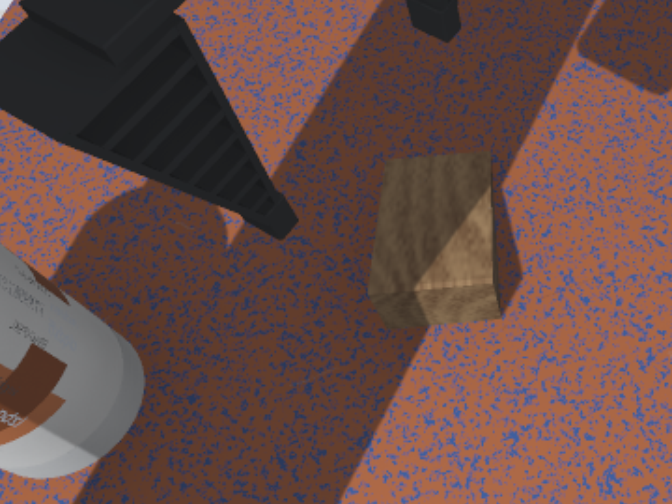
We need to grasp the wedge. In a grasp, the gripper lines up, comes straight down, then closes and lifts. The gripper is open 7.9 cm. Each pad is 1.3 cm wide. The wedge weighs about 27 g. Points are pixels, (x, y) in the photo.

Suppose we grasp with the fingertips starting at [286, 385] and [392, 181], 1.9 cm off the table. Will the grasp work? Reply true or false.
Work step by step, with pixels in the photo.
Way in: clear.
The fingers overlap it by 0.3 cm from their tips.
They meet a corner or a slope.
That's too steep for friction to hold.
Answer: false
